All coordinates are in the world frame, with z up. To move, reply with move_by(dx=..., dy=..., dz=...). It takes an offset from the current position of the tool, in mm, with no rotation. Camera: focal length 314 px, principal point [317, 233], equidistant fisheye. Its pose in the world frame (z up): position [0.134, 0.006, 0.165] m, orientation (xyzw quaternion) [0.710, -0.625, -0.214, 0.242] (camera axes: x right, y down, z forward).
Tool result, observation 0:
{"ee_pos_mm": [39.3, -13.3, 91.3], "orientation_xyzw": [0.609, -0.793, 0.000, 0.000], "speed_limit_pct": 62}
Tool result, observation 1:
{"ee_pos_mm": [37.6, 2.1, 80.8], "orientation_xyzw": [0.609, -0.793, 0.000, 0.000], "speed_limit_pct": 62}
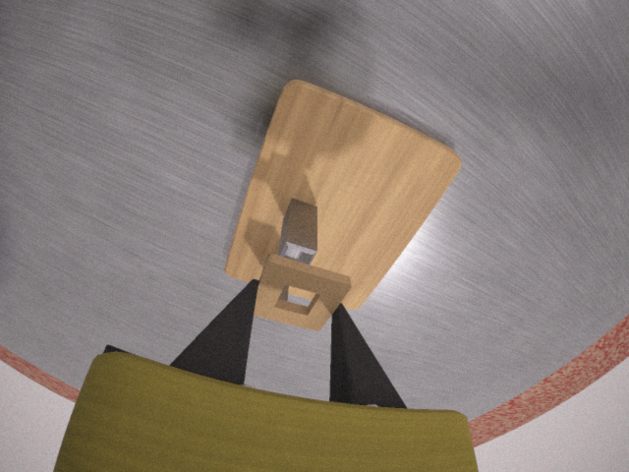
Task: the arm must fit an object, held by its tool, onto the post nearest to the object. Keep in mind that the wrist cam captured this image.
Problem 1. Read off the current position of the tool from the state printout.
[37.6, 2.1, 80.8]
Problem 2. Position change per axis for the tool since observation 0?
[-1.7, 15.4, -10.5]
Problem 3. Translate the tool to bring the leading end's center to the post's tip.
move_by(dx=3.4, dy=1.6, dz=-15.3)
